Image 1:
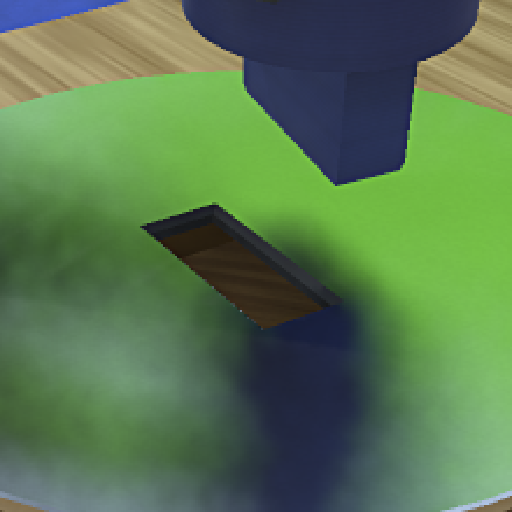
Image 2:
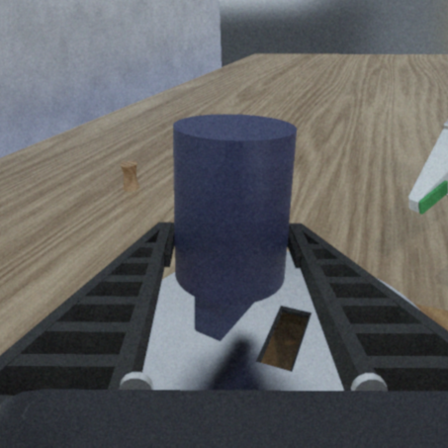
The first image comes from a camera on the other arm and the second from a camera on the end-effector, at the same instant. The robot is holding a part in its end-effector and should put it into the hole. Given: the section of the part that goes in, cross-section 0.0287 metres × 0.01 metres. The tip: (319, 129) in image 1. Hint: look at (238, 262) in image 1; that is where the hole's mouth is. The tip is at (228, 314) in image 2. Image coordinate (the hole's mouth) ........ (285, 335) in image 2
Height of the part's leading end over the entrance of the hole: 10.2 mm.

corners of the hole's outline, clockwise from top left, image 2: (282, 307), (308, 313), (290, 368), (259, 360)
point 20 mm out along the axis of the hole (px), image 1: (239, 112)

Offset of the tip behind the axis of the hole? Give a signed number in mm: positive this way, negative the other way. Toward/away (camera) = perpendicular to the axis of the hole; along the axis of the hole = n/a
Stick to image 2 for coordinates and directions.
-2.1
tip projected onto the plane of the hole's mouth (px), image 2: (229, 337)
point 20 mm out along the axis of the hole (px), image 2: (286, 288)
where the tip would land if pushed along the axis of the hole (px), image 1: (315, 200)

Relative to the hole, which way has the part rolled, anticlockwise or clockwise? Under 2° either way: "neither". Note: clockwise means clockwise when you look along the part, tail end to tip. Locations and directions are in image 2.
clockwise

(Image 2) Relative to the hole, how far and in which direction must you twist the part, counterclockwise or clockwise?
Twist it 8° counterclockwise.
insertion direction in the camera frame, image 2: [0.04, 0.95, 0.32]

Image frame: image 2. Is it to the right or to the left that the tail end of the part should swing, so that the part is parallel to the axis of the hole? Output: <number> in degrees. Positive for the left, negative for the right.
3
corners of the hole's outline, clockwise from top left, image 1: (149, 227), (213, 207), (333, 299), (265, 323)

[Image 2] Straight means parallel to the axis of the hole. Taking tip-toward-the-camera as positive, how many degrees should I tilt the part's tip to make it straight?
-3 degrees

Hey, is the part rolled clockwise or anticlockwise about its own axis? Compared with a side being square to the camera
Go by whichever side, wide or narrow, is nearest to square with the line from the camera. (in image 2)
clockwise
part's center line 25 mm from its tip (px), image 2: (230, 251)
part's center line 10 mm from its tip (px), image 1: (325, 56)

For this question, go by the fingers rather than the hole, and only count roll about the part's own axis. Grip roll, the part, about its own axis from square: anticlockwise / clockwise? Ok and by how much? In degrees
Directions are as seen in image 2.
31° clockwise

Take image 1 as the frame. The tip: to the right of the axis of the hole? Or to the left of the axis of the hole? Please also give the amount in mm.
10.5 mm right

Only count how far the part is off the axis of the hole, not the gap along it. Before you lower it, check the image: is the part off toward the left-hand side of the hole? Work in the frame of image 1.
No
